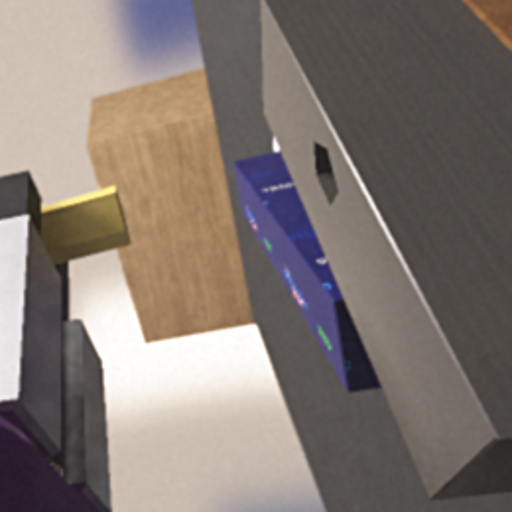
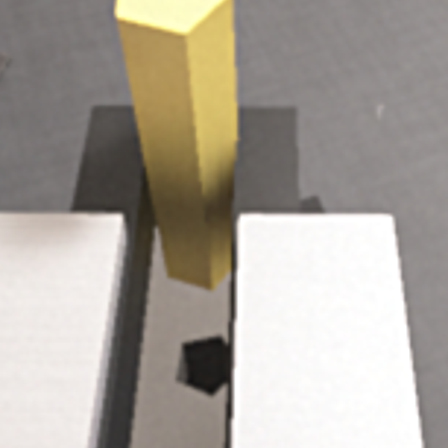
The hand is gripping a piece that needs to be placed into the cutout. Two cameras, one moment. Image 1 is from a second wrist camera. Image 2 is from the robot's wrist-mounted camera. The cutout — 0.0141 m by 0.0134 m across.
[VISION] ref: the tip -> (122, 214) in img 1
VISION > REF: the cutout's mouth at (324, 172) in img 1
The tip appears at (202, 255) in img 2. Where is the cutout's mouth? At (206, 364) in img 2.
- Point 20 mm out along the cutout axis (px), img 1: (226, 194)
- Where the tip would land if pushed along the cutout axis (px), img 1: (324, 168)
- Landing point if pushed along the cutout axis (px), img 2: (211, 363)
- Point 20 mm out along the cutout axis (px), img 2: (202, 318)

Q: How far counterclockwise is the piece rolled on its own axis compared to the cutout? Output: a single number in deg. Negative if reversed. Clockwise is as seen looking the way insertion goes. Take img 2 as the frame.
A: +5.3

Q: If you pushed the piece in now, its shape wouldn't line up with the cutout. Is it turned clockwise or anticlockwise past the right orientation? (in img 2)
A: It's turned anticlockwise past it.
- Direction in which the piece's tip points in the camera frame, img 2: [0.00, 0.63, 0.77]

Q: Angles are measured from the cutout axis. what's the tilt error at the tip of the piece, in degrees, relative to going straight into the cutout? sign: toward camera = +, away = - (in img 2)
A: -3.1°

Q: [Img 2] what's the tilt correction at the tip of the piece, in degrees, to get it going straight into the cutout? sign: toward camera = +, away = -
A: +3.1°
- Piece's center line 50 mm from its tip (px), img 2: (179, 64)
